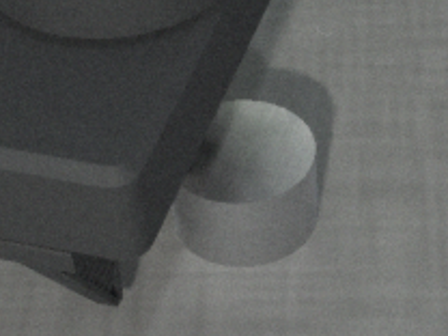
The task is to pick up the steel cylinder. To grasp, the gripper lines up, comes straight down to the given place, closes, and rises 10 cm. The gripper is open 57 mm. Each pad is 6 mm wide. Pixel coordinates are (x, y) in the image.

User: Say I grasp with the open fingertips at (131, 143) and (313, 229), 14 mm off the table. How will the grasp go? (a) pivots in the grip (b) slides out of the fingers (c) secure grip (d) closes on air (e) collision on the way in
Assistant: c
